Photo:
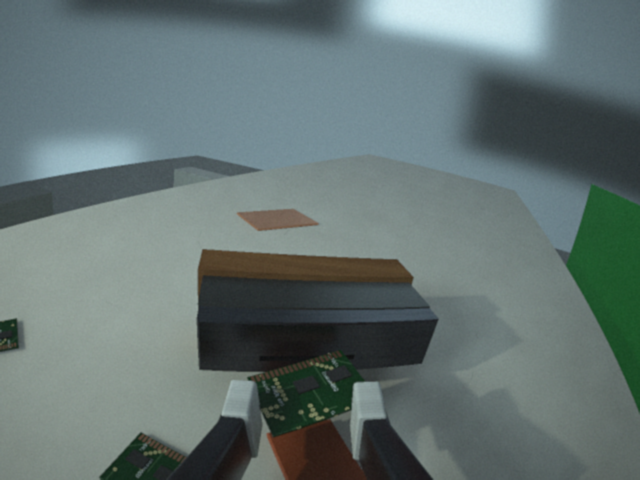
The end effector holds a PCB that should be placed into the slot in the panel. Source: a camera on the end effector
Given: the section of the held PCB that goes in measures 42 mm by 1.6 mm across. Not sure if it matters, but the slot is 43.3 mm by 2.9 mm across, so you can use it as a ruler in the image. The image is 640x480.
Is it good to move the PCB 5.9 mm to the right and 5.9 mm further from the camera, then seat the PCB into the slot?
No. Swing the PCB's back end 13 degrees to the left and 5 degrees nearer to the camera, pivoting on its leading end. Turn it 8 degrees clockwise, as seen from its back end. Then make that move, and slide it straight in.

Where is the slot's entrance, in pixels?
[308, 358]

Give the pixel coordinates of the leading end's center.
[295, 364]

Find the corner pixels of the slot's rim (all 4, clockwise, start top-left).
[259, 355], [354, 354], [353, 359], [259, 360]

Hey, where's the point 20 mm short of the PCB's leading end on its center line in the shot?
[316, 398]

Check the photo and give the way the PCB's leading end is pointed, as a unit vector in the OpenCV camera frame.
[-0.43, -0.36, 0.83]

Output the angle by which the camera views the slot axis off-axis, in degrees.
43

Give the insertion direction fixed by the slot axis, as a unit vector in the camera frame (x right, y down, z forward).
[-0.20, -0.34, 0.92]

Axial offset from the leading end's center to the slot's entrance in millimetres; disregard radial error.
8.3 mm

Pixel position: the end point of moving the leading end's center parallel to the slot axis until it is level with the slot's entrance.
[292, 352]

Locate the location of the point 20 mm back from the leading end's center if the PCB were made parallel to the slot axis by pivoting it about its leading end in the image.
[303, 399]
